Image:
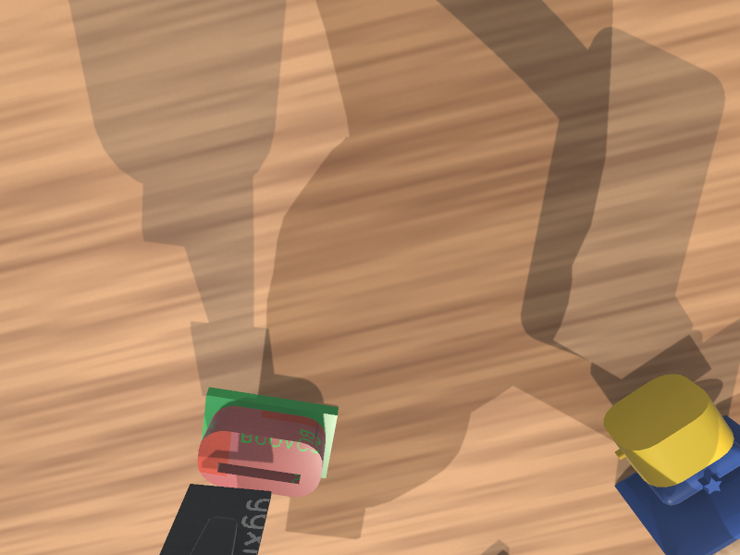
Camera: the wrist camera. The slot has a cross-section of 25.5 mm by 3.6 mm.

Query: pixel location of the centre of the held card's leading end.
(230, 489)

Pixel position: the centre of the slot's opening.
(259, 473)

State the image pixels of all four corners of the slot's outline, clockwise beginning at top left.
(218, 462), (300, 474), (299, 484), (217, 472)

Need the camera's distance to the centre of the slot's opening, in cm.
19.3 cm

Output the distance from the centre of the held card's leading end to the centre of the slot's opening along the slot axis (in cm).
0.8

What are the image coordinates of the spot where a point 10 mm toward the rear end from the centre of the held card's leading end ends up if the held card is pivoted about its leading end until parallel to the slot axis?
(222, 513)

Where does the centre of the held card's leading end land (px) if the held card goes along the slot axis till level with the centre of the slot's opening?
(236, 472)

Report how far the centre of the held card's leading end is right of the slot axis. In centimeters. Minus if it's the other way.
-0.7

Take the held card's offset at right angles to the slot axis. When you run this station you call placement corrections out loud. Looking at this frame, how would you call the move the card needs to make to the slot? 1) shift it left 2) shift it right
2

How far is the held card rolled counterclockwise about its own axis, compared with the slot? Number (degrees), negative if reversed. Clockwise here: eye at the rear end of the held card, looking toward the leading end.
4

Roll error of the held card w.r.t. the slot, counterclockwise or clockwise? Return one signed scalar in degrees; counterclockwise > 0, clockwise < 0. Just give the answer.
4
